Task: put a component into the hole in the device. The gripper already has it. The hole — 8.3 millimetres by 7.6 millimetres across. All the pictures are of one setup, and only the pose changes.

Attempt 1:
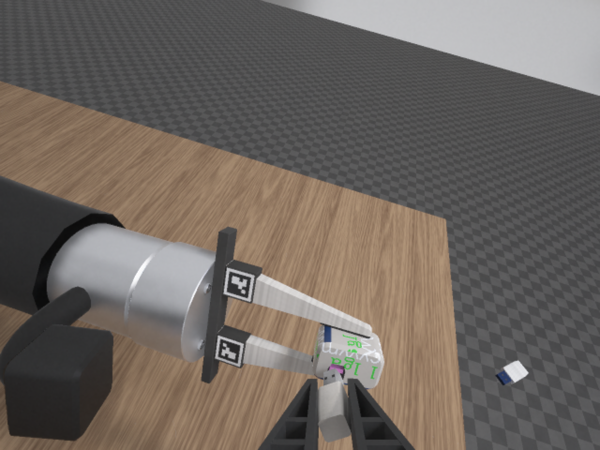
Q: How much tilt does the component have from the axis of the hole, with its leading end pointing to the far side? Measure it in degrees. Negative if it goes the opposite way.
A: +9

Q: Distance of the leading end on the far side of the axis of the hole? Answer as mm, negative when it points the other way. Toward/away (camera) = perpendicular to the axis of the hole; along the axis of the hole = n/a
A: 0

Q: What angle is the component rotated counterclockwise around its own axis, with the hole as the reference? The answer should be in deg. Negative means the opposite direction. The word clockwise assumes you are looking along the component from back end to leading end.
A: +33

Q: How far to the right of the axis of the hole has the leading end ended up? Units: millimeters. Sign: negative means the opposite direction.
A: -2

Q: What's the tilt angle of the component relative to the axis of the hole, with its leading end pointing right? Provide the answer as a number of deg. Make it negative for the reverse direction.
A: -2
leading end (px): (332, 376)
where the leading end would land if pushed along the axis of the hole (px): (332, 371)
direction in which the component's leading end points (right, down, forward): [0.07, -0.12, 0.99]

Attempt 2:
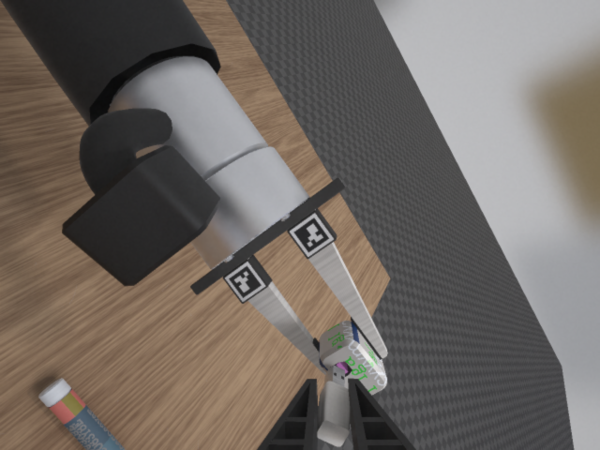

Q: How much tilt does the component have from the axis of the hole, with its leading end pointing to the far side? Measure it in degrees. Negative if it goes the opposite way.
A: +2

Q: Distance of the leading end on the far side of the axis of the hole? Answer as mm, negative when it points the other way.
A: +1

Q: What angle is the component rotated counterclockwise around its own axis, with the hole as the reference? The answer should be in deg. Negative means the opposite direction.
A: +31

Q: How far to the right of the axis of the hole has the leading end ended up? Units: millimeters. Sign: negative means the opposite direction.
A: -3

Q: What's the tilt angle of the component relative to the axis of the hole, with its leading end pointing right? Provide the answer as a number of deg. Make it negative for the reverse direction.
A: +5
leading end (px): (336, 373)
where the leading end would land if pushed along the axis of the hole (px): (336, 372)
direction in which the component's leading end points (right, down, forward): [0.15, -0.25, 0.96]

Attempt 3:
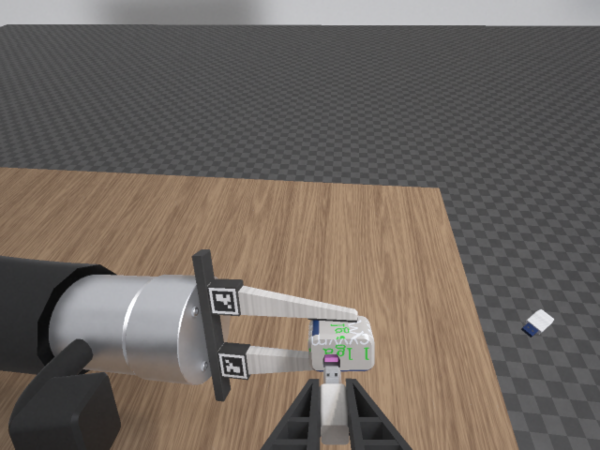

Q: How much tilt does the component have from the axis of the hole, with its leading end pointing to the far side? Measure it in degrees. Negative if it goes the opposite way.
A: 0

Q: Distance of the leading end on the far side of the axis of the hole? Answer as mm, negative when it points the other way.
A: 0

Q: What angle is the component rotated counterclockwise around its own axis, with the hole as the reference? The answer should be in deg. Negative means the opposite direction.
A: 0

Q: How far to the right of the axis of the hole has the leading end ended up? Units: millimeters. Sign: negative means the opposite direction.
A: 0

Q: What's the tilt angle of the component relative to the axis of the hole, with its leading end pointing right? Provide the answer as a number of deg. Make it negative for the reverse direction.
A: 0
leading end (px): (332, 372)
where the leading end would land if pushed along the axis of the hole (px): (331, 360)
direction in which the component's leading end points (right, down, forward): [0.06, -0.28, 0.96]

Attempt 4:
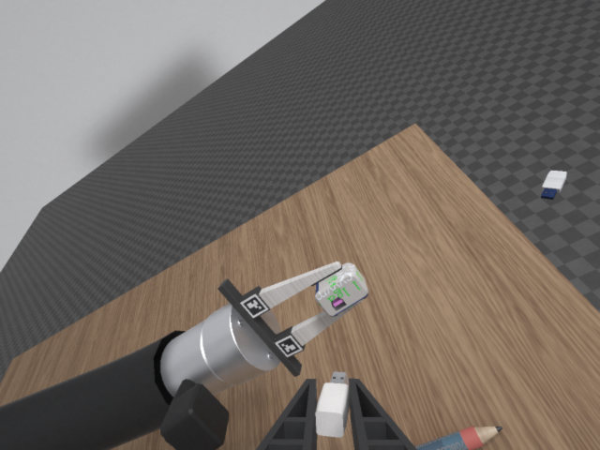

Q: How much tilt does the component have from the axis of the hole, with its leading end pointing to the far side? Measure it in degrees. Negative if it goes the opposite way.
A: +14

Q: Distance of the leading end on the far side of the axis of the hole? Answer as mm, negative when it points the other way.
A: +3

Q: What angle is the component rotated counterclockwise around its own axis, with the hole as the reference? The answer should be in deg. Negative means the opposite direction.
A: -31

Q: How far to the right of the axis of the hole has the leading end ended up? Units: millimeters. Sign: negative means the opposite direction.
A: -3

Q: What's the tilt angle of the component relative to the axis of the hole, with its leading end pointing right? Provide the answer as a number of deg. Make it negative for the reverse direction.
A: +9
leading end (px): (340, 379)
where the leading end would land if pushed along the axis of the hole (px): (334, 308)
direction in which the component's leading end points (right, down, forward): [0.25, -0.05, 0.97]

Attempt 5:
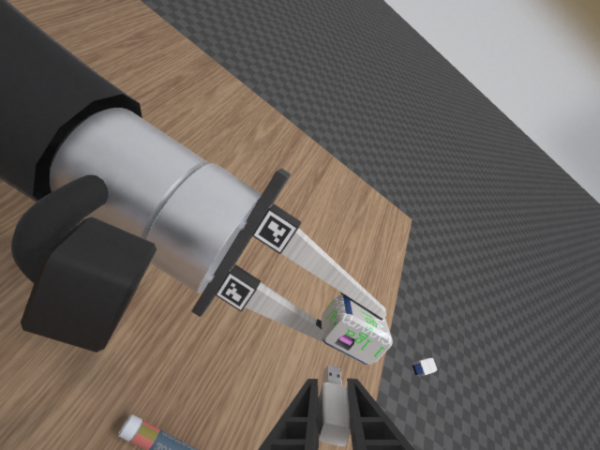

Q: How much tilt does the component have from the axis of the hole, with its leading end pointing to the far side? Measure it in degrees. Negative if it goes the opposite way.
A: +6

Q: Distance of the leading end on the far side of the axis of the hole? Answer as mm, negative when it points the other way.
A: +7

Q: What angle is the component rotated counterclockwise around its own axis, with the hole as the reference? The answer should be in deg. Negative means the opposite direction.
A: +20

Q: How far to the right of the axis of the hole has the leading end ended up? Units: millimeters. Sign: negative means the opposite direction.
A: -8

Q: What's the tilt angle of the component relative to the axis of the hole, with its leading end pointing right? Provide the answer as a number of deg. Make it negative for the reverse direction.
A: +1
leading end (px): (332, 372)
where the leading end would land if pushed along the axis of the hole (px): (330, 354)
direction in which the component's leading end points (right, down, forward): [0.06, -0.28, 0.96]

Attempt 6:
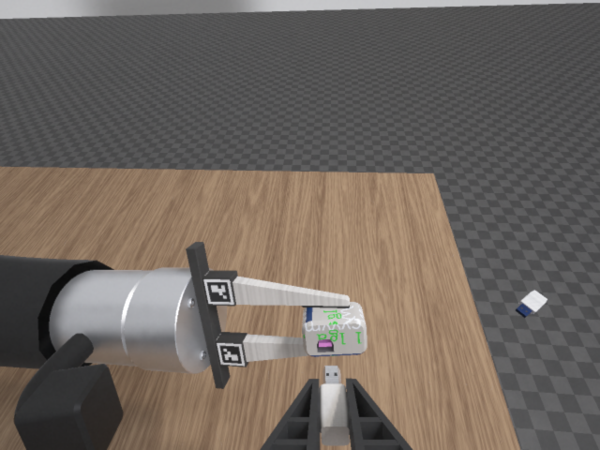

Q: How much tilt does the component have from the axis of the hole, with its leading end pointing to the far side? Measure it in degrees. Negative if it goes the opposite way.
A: 0

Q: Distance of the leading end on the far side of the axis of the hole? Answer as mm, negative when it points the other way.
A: +3

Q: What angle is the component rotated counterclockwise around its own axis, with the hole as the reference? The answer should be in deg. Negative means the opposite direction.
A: -2

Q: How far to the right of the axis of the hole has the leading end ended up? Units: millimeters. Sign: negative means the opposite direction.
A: +2

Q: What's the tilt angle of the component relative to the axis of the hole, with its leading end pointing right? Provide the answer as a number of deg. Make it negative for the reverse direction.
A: 0
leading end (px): (331, 371)
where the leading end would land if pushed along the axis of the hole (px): (330, 350)
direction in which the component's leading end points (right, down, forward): [0.05, -0.31, 0.95]

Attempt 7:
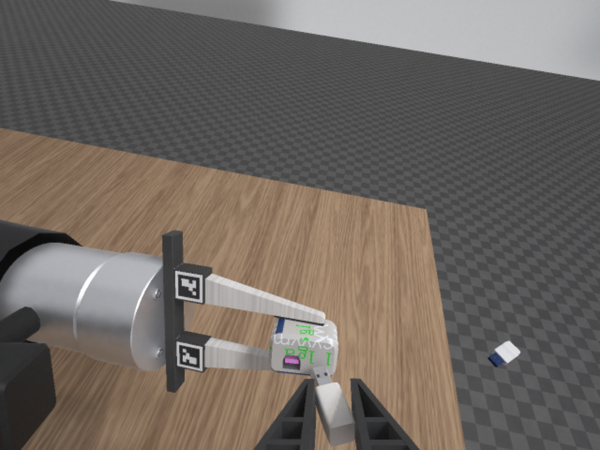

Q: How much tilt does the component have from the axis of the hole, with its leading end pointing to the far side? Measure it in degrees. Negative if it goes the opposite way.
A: -2

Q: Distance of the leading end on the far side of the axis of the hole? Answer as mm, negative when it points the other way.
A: +3

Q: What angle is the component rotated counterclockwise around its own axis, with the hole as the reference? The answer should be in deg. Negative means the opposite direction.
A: +8

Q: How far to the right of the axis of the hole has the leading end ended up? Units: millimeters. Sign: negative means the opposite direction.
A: +13

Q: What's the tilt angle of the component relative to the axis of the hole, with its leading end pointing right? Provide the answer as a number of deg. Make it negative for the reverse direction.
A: -17
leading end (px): (318, 372)
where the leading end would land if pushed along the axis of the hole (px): (318, 369)
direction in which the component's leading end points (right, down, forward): [-0.22, -0.29, 0.93]

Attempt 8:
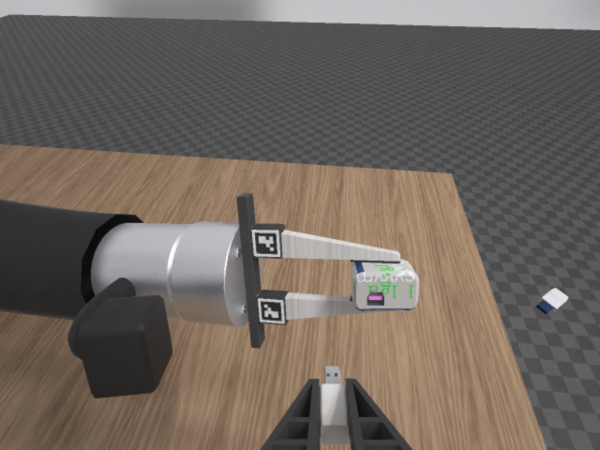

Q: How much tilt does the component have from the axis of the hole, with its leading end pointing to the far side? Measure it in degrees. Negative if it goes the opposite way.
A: 0

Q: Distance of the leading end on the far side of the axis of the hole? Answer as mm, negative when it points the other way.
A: +23

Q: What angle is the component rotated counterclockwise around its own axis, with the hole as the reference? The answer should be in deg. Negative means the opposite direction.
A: +1

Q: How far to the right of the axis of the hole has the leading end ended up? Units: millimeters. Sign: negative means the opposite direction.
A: -26

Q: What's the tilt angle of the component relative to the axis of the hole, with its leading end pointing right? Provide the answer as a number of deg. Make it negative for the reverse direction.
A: 0
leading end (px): (332, 372)
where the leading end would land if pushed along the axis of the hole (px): (330, 345)
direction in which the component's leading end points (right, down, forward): [0.06, -0.28, 0.96]
